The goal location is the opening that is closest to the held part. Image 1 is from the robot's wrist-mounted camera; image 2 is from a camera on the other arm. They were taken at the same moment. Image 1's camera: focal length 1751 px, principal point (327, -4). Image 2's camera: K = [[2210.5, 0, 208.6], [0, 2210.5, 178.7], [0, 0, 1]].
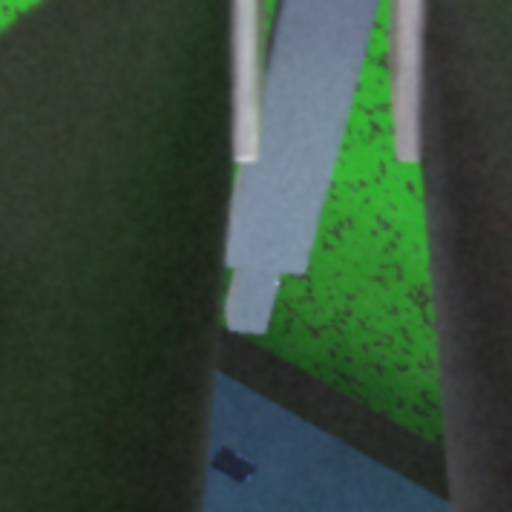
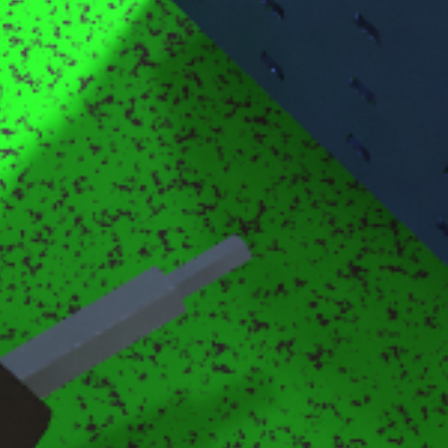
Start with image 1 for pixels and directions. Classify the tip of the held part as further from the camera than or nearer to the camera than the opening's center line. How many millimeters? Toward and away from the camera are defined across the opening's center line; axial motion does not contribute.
Further, 2.2 mm
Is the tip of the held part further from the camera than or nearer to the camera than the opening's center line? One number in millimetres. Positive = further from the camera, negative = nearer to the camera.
+2.2
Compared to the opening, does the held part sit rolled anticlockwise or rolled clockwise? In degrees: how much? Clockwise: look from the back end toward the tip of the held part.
Anticlockwise, 34°
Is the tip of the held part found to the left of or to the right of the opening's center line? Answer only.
Right
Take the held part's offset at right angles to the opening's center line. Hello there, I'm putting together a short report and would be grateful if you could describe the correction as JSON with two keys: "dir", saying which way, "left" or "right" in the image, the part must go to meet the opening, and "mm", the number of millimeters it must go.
{"dir": "left", "mm": 2.1}
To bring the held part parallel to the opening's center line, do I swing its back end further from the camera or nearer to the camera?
Further
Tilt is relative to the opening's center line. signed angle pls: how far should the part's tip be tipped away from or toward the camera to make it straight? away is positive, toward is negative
-2°
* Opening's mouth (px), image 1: (233, 464)
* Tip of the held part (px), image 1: (247, 323)
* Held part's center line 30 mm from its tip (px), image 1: (301, 104)
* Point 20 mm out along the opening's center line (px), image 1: (225, 343)
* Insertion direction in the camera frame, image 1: [0.00, 0.74, 0.68]
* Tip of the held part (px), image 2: (243, 244)
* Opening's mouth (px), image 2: (358, 147)
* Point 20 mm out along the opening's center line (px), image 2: (243, 235)
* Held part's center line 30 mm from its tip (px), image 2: (42, 365)
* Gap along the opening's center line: 19.8 mm
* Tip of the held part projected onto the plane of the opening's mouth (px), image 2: (356, 158)
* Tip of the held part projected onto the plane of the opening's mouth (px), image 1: (253, 443)
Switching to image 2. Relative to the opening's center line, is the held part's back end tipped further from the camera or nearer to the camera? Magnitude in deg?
Further, 8°
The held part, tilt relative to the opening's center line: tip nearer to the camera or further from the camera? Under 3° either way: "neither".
Nearer
